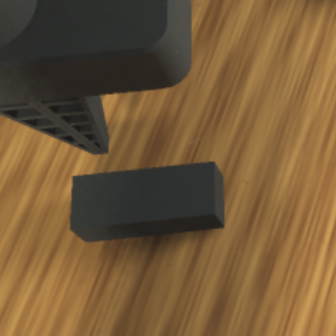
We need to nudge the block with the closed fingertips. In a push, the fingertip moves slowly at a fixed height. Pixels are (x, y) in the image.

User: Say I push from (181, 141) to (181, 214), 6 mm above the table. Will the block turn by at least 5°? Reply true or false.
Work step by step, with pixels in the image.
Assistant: In the image, it goes mostly down.
The center of mass is at (149, 202). Projected to the push's height, it's at (152, 205).
The push's line passes right of the center of mass.
Pushing down, right of the center of mass, turns it clockwise.
Answer: true
